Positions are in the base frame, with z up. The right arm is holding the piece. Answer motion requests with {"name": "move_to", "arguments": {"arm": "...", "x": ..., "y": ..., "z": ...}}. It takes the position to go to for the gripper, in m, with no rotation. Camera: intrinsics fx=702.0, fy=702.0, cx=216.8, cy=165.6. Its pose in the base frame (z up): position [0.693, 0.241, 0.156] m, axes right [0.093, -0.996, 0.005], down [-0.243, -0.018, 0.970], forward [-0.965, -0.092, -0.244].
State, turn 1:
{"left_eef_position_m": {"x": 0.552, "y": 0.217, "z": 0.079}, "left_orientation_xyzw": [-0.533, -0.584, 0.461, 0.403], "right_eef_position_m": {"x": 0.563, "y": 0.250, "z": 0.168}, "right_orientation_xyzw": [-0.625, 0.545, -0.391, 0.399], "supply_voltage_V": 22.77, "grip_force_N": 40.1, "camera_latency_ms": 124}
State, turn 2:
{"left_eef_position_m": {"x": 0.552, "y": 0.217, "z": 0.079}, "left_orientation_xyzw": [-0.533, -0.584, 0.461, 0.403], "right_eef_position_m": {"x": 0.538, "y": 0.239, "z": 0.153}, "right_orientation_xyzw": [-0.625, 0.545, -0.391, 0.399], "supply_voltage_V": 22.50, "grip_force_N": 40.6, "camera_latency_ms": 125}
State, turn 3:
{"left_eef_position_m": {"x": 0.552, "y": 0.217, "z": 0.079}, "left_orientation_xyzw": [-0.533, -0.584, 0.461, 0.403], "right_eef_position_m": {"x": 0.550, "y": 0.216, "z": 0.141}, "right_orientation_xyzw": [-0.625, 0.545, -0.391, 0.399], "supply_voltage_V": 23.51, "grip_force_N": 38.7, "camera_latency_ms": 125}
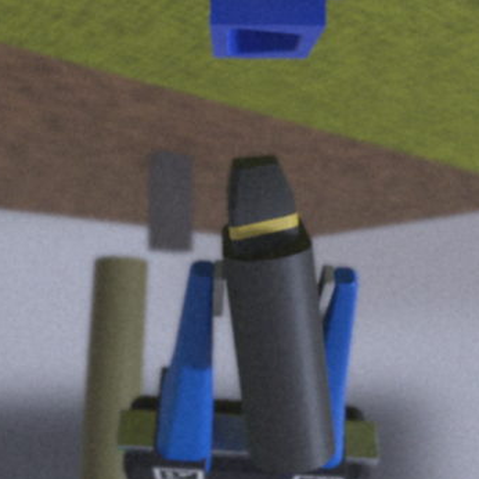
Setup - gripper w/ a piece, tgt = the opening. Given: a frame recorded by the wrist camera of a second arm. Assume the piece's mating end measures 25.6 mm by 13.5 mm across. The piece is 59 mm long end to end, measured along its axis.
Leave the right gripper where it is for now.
{"name": "move_to", "arguments": {"arm": "right", "x": 0.550, "y": 0.216, "z": 0.141}}
